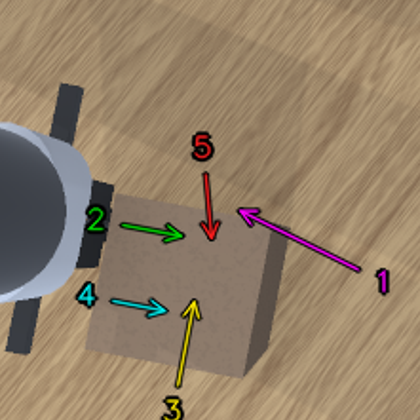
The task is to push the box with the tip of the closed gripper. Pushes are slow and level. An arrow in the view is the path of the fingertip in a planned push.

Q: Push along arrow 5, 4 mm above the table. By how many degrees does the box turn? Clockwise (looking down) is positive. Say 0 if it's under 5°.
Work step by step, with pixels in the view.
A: The push goes from (205, 174) to (211, 238).
In the view, it goes mostly down.
The center of mass is at (201, 280). Projected to the push's height, it's at (216, 276).
The push's line passes through the center of mass.
Pushing down, through the center of mass, slides it with almost no turn.
Answer: 0
